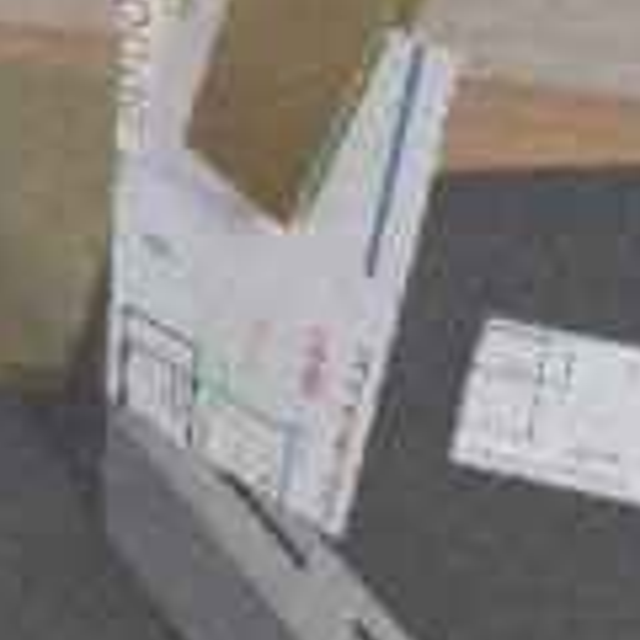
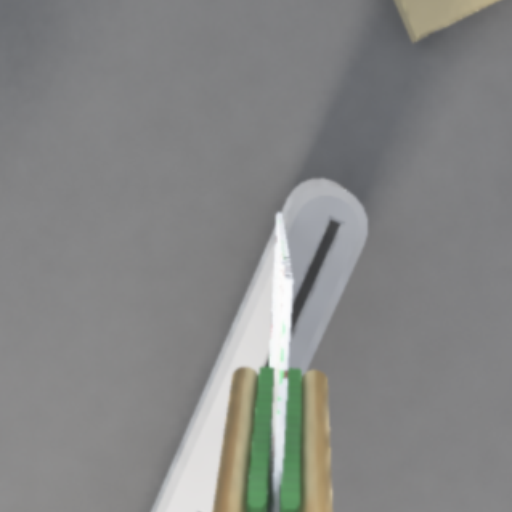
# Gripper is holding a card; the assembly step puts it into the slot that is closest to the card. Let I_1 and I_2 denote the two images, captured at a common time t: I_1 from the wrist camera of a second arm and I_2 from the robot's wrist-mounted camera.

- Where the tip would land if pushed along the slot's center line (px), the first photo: [218, 471]
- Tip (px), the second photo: [272, 345]
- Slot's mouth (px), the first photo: [224, 467]
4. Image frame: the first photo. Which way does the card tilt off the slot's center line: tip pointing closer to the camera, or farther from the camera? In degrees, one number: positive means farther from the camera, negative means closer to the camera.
-1
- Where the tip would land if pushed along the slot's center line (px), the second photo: [272, 344]
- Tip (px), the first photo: [219, 465]
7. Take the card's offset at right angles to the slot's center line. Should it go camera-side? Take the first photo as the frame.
No.
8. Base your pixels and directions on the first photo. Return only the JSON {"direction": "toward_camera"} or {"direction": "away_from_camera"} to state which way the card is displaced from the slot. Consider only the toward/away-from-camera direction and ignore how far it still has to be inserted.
{"direction": "toward_camera"}
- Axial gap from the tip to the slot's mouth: 1.5 mm
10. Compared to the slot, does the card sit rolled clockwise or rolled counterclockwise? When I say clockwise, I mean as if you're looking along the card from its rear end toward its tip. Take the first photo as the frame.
Counterclockwise
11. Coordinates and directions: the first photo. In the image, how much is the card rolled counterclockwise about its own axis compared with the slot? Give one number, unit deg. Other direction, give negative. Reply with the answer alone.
21
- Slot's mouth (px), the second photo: [280, 345]
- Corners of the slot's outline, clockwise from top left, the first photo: [145, 382], [155, 378], [311, 562], [301, 567]
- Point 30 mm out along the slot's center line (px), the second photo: [279, 382]
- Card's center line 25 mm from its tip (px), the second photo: [273, 377]
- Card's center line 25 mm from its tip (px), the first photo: [234, 356]
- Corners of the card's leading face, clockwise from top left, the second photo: [276, 219], [281, 220], [268, 464], [264, 463]
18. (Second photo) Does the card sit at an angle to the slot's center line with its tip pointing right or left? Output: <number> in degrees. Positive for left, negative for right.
1
